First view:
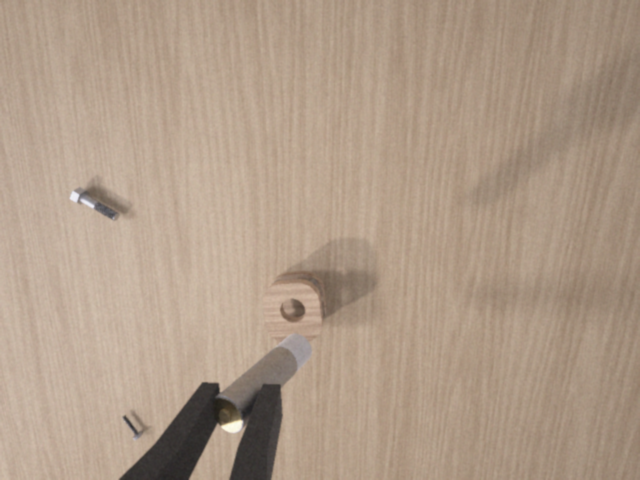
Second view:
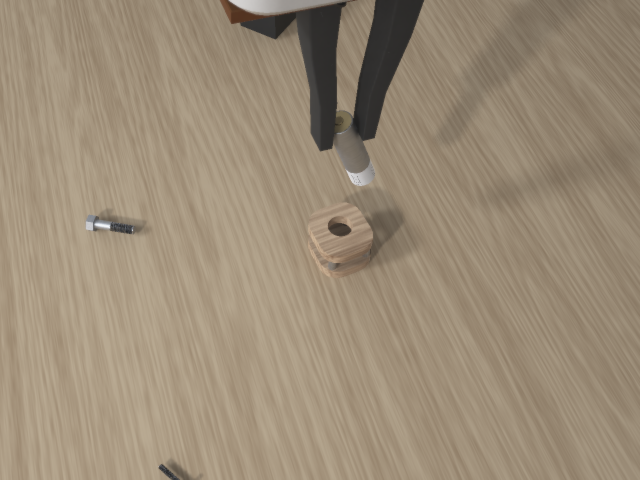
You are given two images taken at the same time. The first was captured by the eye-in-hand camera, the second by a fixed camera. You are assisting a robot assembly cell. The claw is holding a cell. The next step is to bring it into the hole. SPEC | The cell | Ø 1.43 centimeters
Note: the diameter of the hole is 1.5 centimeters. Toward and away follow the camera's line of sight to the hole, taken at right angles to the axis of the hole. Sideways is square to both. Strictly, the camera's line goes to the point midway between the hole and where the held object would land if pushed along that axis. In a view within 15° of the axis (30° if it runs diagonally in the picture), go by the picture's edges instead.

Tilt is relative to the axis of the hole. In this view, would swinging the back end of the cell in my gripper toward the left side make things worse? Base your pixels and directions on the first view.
Yes
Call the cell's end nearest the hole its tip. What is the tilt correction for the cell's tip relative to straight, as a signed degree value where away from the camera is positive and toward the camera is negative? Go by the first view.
+8°
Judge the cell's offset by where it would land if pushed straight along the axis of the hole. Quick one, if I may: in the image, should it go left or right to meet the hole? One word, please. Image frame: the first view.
left
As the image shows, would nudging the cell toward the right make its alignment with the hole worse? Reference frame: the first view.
Yes
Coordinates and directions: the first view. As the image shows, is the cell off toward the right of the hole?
Yes
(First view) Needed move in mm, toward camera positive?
-4.9 mm
